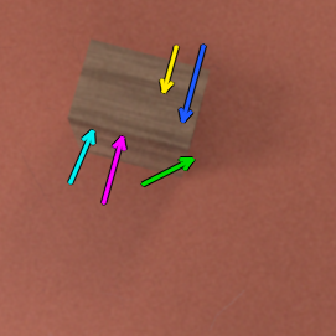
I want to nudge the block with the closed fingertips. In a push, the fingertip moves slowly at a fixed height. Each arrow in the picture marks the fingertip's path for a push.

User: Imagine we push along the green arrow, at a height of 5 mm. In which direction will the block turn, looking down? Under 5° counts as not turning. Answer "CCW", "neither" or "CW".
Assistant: CCW

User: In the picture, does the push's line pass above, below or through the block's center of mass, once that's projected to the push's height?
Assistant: Below it

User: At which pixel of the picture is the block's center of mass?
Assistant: (139, 114)

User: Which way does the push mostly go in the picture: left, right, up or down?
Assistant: right

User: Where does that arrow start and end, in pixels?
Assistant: From (143, 184) to (191, 159)
